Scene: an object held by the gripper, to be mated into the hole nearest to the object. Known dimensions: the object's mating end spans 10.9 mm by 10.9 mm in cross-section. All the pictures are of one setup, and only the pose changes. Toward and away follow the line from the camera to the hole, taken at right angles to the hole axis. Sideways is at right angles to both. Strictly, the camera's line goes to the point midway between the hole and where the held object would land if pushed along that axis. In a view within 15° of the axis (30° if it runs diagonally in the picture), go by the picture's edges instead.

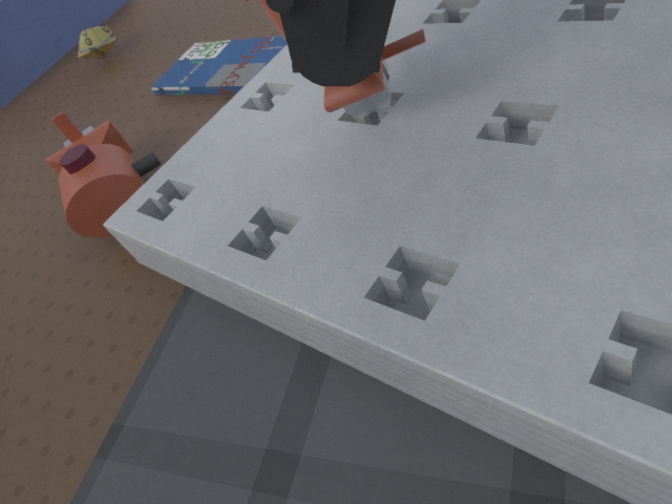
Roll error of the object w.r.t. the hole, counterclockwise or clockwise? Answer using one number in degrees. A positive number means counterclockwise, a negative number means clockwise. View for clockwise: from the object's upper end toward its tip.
34
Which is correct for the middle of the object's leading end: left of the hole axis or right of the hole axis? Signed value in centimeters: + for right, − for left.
0.14
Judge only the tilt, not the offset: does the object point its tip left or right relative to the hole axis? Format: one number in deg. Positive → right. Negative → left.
8
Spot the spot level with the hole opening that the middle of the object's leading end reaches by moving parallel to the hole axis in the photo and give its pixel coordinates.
(378, 113)

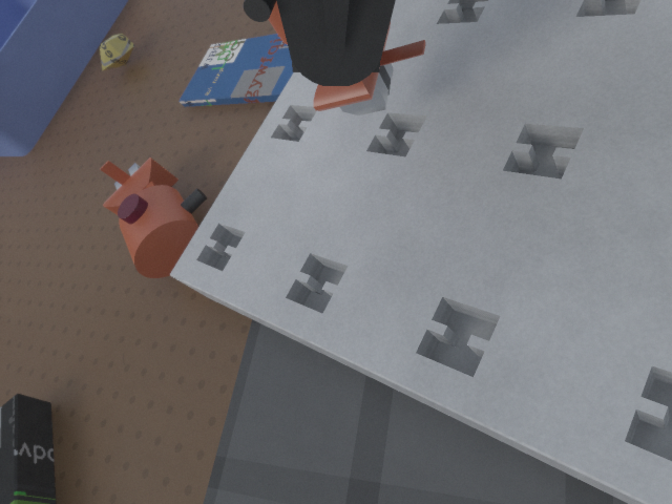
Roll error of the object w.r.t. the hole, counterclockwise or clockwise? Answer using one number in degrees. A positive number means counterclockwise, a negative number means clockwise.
20
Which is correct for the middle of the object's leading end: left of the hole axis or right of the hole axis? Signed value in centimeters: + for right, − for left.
0.00
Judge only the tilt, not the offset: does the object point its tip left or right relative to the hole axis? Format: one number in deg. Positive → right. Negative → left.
-3
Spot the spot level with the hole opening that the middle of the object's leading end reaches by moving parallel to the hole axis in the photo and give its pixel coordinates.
(395, 133)

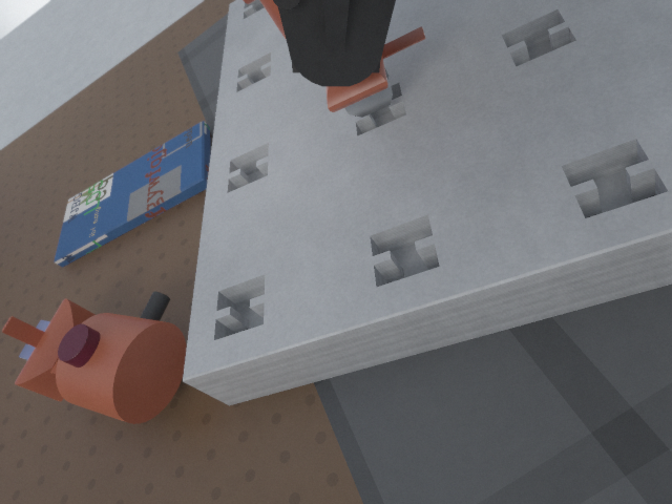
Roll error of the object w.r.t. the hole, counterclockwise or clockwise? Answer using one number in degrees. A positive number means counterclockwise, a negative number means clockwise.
0
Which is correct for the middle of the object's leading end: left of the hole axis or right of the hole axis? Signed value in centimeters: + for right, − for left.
0.00
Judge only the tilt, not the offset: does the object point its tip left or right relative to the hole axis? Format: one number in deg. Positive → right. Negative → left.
0
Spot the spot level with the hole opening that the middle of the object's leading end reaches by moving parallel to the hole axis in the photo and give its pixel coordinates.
(378, 109)

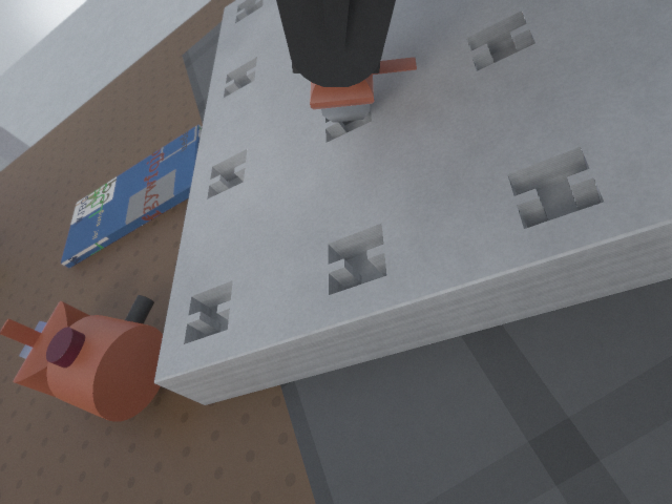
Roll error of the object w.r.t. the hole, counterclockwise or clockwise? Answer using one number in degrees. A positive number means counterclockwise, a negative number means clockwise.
-2
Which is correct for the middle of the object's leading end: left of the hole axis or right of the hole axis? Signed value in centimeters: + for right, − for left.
0.07
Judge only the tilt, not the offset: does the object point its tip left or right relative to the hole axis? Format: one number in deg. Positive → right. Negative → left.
-22
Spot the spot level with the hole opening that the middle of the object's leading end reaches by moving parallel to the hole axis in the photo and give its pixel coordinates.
(351, 116)

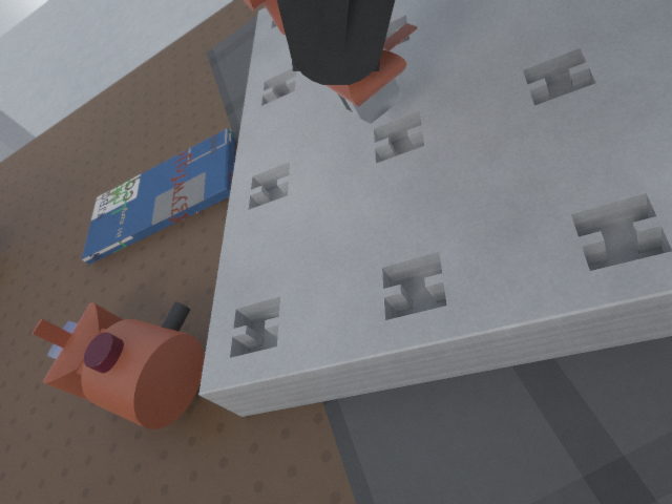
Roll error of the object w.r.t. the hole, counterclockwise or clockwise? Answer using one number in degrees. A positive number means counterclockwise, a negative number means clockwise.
31
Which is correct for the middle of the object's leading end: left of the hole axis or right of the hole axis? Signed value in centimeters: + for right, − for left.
-0.14
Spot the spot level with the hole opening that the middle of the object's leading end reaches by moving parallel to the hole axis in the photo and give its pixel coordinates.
(392, 138)

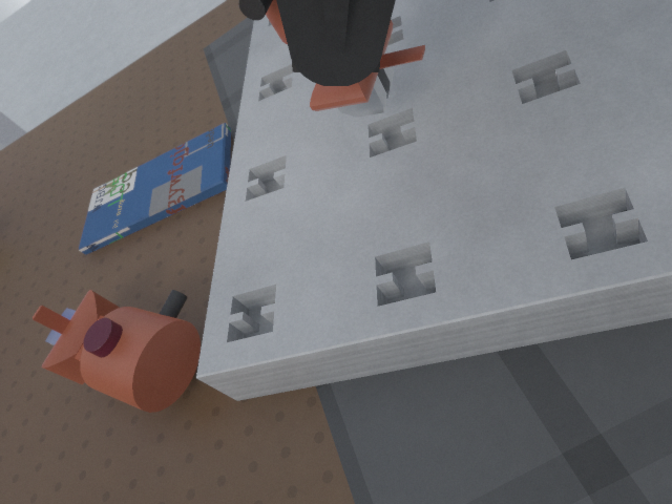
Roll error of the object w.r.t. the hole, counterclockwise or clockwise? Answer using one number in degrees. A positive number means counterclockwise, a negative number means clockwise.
-17
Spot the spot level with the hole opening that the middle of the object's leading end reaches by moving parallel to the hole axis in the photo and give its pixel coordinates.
(392, 138)

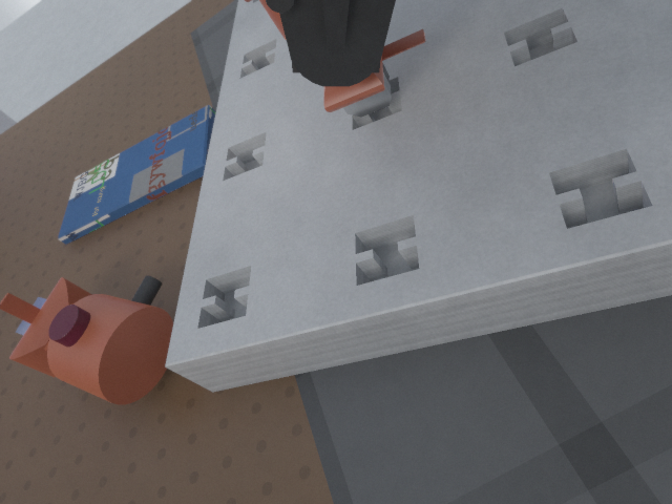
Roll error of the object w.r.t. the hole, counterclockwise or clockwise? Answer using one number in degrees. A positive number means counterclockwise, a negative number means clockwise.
0
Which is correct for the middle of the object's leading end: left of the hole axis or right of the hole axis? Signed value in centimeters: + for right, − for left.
0.00
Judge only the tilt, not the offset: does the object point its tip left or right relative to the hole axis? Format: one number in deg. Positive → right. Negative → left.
0
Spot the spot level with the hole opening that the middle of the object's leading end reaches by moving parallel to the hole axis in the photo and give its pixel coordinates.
(375, 103)
